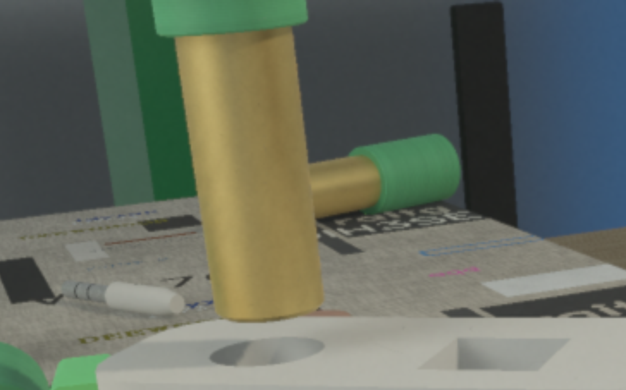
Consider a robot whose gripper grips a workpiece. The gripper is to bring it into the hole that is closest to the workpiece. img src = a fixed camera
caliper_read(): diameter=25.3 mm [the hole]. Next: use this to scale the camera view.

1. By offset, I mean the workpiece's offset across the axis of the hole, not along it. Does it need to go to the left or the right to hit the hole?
left

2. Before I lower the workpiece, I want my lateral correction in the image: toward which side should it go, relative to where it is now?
The left.
